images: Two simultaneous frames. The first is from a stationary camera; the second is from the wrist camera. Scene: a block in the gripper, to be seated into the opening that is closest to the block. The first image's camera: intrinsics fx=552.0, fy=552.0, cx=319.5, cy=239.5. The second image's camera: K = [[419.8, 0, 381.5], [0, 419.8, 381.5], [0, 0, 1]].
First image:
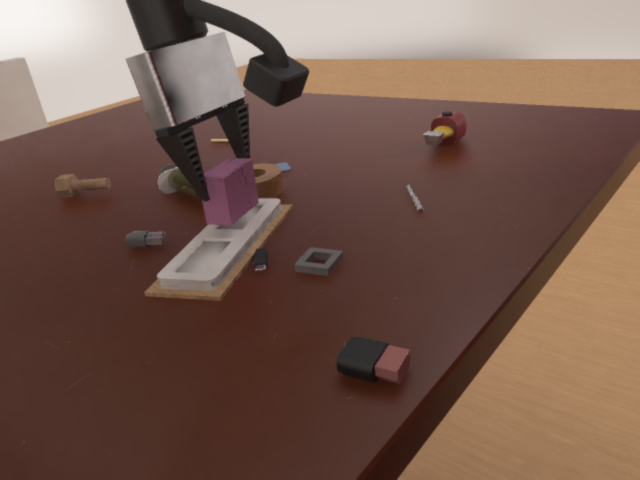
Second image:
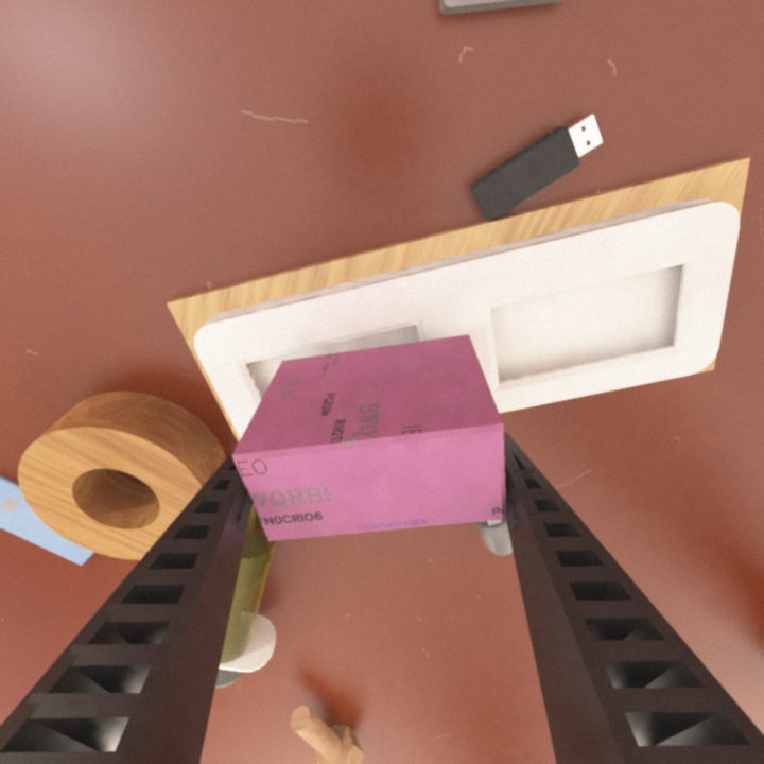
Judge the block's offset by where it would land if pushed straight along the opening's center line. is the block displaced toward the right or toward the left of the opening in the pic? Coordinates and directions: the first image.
toward the left
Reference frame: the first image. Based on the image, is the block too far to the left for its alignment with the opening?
Yes
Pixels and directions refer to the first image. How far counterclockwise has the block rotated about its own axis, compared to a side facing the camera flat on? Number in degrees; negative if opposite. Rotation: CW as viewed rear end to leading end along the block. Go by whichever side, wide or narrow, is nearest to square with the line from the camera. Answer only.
-32
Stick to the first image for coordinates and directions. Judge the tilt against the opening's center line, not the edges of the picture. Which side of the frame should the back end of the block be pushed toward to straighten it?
Left
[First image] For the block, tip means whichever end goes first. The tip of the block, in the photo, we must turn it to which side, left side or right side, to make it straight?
right
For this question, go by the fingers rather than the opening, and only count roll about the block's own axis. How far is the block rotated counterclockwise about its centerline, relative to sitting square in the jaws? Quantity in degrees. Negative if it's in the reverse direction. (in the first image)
10
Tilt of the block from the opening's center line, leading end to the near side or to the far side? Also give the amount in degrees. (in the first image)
1 degree to the near side
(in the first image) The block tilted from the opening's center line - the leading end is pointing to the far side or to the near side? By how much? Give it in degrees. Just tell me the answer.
1 degree to the near side
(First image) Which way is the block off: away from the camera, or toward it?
toward
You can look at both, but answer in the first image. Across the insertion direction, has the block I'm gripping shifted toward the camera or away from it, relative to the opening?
It has shifted toward the camera.
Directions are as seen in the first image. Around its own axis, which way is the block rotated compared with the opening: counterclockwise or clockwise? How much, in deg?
4 degrees clockwise
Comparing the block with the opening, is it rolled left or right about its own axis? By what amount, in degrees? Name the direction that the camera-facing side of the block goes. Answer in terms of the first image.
4 degrees left
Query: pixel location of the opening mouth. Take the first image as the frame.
(240,215)
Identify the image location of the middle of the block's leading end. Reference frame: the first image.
(233,213)
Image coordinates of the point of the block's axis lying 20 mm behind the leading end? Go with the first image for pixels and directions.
(230,192)
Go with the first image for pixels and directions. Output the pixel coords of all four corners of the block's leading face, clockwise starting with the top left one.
(208,224), (236,202), (257,203), (231,225)
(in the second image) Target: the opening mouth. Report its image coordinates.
(340,382)
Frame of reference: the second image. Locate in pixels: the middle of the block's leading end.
(380,384)
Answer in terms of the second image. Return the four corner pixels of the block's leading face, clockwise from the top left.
(287,361), (465,336), (470,406), (307,426)
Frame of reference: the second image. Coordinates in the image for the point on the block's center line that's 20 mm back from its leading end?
(378,424)
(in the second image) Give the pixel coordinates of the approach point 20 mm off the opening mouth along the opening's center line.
(334,420)
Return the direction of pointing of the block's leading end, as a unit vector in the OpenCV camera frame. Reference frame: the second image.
[0.03, -0.49, 0.87]
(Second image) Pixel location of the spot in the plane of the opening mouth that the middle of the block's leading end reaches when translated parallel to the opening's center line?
(380,371)
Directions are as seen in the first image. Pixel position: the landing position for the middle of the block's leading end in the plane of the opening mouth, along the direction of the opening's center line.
(235,221)
